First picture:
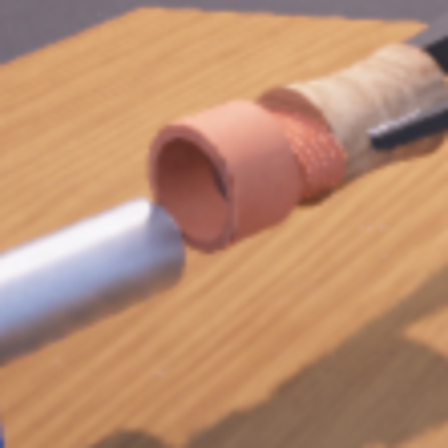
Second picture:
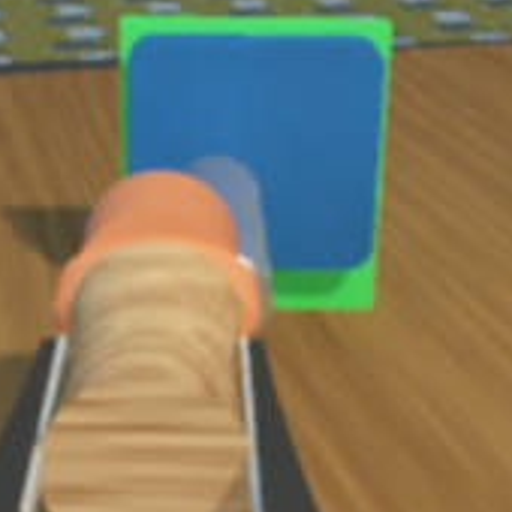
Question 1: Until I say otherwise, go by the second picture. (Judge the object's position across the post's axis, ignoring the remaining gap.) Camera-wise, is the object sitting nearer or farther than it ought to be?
nearer
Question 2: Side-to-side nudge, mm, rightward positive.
11 mm
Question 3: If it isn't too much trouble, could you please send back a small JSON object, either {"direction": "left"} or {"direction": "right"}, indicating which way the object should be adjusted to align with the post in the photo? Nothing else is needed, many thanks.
{"direction": "right"}
